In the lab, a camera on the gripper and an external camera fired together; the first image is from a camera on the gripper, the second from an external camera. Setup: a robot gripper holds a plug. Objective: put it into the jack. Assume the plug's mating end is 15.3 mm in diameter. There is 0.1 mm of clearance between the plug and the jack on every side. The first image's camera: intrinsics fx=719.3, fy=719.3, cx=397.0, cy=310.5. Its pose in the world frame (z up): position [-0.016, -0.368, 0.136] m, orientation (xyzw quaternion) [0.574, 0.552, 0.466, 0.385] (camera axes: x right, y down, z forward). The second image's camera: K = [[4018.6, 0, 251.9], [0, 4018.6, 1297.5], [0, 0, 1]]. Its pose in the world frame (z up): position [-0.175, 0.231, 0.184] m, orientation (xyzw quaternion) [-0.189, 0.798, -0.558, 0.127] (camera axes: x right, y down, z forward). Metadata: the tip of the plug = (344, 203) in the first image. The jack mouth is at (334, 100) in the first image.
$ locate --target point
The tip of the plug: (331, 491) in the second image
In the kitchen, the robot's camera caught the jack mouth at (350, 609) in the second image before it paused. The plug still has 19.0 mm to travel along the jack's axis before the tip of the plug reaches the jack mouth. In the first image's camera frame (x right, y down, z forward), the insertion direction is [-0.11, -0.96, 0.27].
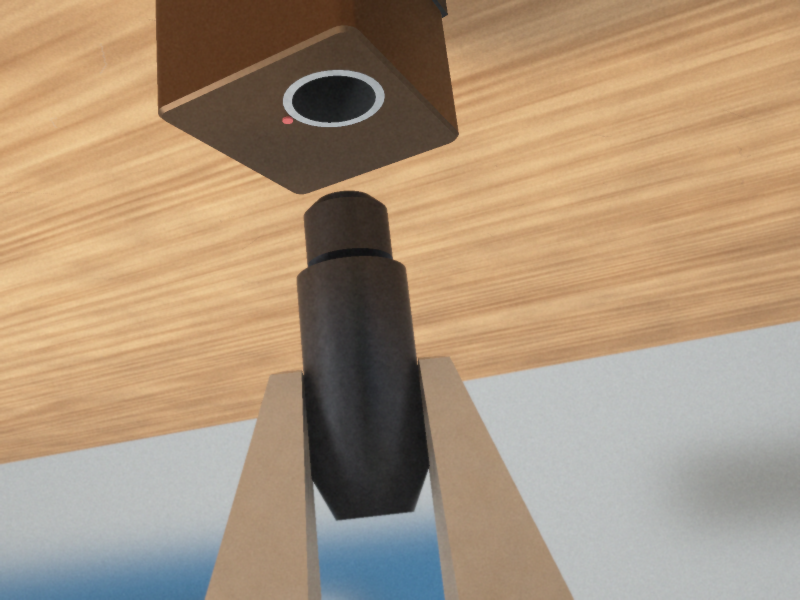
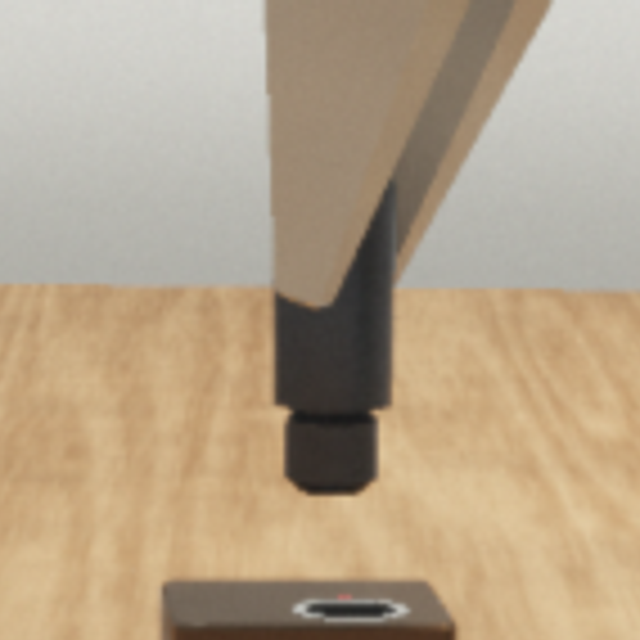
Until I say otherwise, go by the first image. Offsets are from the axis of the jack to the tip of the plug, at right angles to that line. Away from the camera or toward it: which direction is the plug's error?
Away from the camera.
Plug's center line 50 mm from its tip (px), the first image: (372, 483)
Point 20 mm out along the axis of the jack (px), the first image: (343, 199)
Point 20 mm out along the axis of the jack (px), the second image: (352, 486)
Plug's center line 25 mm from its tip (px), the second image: (333, 334)
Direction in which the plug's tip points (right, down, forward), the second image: [-0.01, 0.94, 0.35]
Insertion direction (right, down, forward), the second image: [-0.01, 0.94, 0.35]
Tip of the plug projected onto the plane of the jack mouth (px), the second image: (329, 607)
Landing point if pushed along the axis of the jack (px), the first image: (335, 111)
